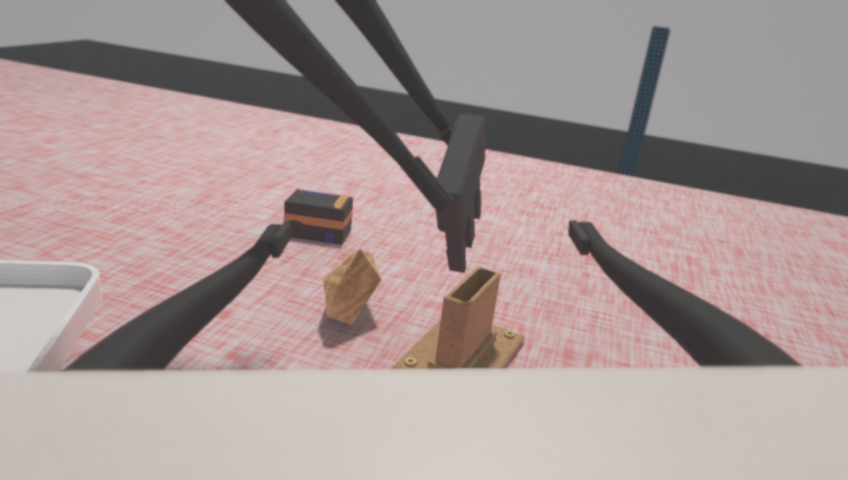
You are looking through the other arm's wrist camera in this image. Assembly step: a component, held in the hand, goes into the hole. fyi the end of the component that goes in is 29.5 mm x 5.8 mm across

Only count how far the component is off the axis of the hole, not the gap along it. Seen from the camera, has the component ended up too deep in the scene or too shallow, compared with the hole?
Too shallow
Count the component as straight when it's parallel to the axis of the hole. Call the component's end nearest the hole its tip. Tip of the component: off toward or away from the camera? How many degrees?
Away, 33°
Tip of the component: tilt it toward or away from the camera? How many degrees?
Toward, 33°
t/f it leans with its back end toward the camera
true
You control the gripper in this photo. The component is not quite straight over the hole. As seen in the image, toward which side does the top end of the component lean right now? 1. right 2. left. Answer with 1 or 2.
2
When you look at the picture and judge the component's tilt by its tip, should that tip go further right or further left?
The tip should go further left.
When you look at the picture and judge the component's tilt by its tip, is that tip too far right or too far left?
The tip is too far right.
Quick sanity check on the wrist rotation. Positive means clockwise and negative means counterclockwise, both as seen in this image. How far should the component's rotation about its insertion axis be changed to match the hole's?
11°
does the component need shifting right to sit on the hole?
yes
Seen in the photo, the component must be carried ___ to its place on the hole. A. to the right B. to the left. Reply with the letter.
A
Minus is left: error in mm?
-5.4 mm
